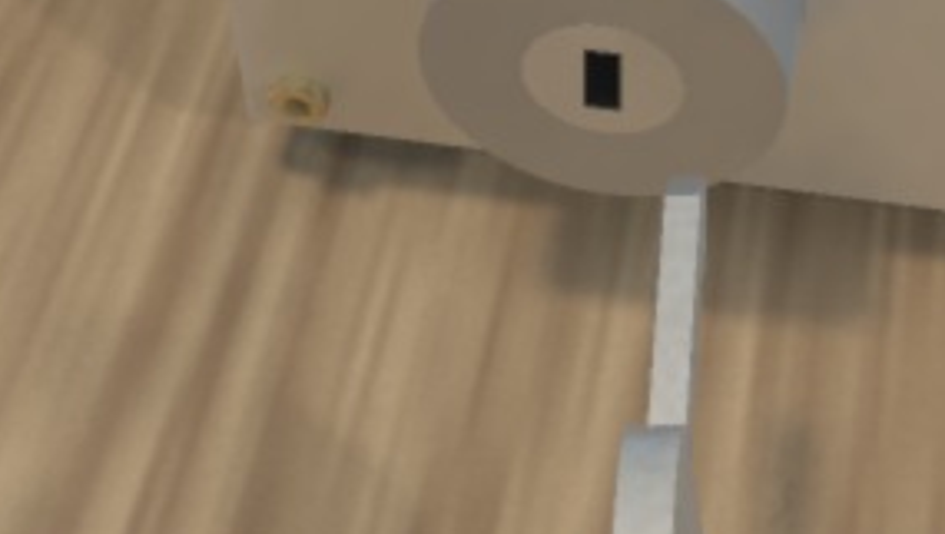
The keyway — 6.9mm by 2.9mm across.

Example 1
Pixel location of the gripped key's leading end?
(688, 184)
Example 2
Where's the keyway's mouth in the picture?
(602, 80)
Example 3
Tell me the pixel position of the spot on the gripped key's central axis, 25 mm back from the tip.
(666, 513)
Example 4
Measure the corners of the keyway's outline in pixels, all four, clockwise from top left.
(582, 48), (622, 53), (622, 111), (584, 106)
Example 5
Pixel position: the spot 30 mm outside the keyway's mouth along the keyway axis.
(510, 431)
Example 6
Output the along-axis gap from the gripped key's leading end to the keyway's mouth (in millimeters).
9.5 mm
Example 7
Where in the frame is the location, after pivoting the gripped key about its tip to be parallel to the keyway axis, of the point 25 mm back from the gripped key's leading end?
(619, 498)
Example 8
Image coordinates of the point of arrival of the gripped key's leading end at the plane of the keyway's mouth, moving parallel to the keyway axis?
(710, 82)
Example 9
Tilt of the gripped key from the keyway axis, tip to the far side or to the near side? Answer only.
Near side
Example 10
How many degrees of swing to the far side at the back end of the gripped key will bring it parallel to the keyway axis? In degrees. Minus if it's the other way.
-2
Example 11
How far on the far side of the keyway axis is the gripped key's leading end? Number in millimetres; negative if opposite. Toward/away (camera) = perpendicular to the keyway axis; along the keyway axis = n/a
-2.5
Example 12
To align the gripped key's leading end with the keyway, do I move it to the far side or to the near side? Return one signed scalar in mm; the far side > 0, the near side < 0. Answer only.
2.5
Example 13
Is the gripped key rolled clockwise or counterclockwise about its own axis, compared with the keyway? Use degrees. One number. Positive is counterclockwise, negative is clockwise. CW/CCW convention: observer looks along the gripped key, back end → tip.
5
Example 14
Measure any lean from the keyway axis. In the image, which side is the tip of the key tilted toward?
Left
